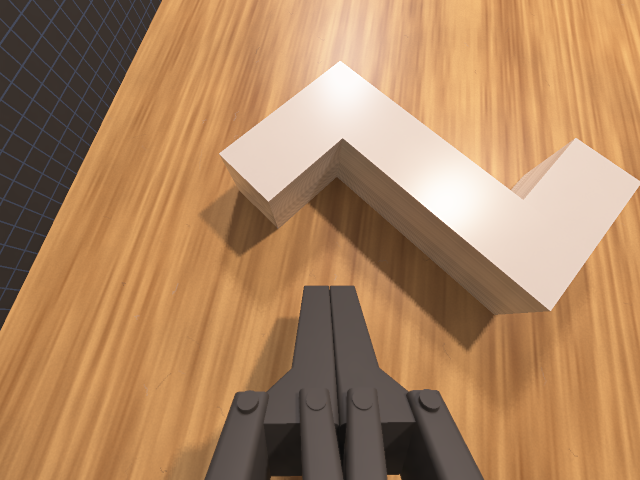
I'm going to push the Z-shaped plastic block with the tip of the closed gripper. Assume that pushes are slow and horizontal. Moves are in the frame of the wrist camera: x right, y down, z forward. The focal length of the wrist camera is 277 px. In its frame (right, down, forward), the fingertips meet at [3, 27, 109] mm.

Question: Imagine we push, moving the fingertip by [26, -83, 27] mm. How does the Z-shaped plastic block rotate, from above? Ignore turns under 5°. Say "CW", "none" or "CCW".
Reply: CW

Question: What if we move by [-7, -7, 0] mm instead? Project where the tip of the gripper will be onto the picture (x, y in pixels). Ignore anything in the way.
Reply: [311, 290]

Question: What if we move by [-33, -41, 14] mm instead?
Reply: [253, 208]

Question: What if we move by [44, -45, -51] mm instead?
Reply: [549, 156]

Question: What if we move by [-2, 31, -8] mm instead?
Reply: [323, 399]
